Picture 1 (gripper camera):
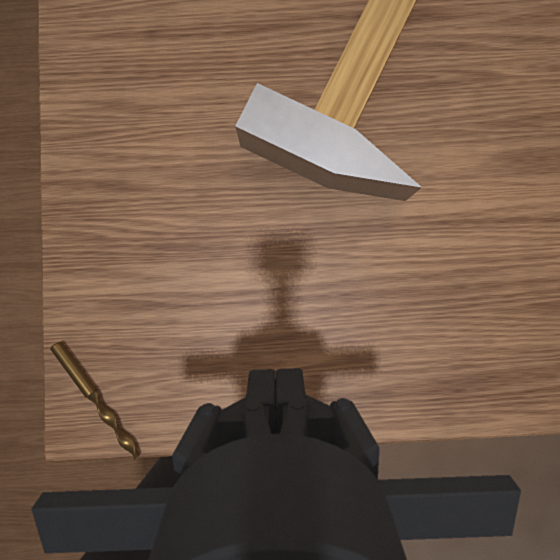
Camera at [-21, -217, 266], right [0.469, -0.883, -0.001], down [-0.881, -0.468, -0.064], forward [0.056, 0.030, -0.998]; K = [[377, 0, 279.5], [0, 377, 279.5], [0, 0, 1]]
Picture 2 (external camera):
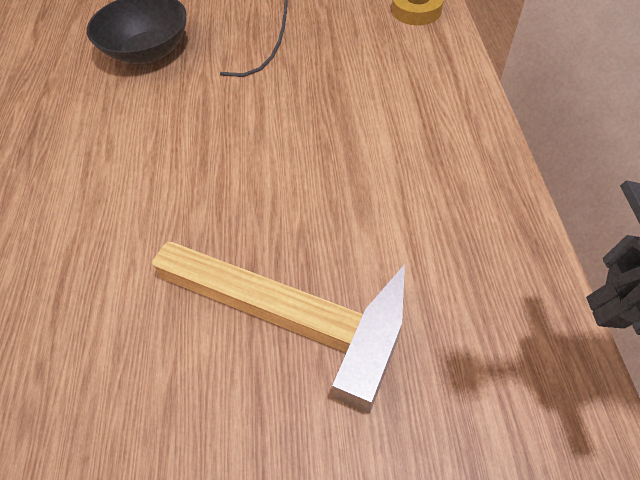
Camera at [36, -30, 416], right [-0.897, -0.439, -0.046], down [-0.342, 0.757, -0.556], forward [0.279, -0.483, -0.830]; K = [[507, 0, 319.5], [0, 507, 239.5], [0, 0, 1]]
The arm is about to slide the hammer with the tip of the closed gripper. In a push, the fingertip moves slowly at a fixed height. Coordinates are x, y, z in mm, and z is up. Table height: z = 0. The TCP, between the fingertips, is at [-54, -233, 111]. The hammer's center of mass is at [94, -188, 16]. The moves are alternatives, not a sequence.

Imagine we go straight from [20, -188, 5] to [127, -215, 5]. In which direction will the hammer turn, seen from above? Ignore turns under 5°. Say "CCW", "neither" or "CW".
CCW

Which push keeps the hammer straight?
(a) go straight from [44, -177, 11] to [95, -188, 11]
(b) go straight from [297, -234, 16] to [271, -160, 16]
(a)

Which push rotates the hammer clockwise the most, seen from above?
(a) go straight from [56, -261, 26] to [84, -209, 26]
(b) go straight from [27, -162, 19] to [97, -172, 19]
(b)
